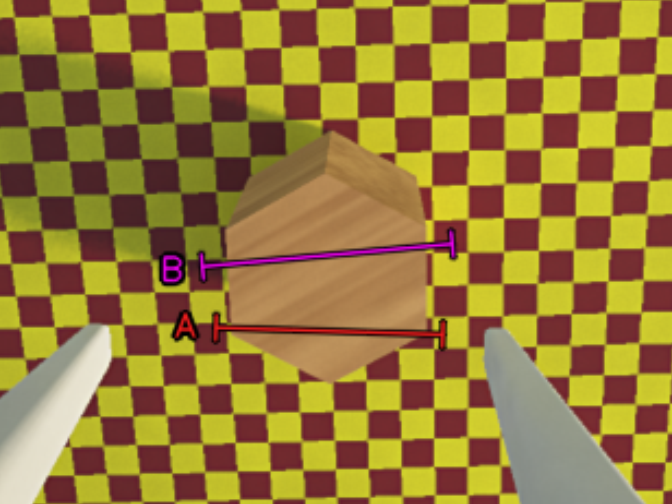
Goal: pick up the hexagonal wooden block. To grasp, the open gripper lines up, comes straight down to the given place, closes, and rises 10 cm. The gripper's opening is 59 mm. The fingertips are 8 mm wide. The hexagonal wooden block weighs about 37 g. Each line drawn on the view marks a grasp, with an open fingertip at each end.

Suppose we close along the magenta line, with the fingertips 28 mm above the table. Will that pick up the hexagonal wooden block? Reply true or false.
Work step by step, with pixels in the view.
Open fingertips: [202, 266] and [452, 243]
Way in: clear.
The fingers overlap it by 8 mm from their tips.
Width at the pads: 44 mm
Once gripped, the pads press on it about 5° from head-on.
Weight: about 37 g
Center of mass: [330, 249], 3 mm horizontally from the middle of where it's gripped
The pads can hold that.
Answer: true
